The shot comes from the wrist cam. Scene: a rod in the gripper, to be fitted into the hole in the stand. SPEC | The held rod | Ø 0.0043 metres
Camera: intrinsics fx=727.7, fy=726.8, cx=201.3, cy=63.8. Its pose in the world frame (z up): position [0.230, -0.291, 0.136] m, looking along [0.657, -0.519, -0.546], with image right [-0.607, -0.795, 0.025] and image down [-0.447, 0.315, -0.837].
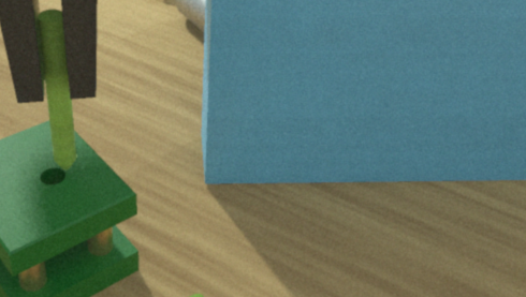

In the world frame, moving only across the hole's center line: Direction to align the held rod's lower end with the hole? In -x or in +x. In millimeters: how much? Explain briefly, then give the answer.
Move right ≈ -2.7 mm, along [-0.41, -0.91, 0.00]
Move away from the camera ≈ -0.3 mm, along [0.91, -0.41, 0.00]
x: -2.7 × -0.41 + -0.3 × 0.91 = 0.8 mm
Answer: +x, 0.8 mm

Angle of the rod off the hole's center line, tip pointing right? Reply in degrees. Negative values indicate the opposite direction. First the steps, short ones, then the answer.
Tip at (66, 167)
30 mm back along its center line: (53, 36)
If it were straight, that would be at (52, 33)
The difference has a component of 0.2 px right
At about 6.01 px/mm, that's 0.2 / 6.01 = 0.0 mm
Its upper end leans asin(0.0 / 30) = 0° that way
Answer: 0

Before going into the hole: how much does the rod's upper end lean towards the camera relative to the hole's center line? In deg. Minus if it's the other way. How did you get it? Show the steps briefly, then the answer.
If it were straight, the rod would be seen about 49° from end-on
It's seen about 47° from end-on
Its upper end leans 49 - 47 = 2° towards the camera, so its tip points away from the camera
Answer: 2

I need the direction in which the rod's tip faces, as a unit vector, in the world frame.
[0.03, -0.01, -1.00]

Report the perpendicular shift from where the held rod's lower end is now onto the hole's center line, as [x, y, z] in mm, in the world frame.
[0.8, 2.6, 0.0]

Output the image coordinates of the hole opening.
(52, 176)

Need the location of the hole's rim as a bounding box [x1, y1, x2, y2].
[39, 167, 65, 184]

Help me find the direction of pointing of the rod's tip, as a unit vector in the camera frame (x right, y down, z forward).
[-0.03, 0.82, 0.58]

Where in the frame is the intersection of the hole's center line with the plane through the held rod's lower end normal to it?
(52, 170)
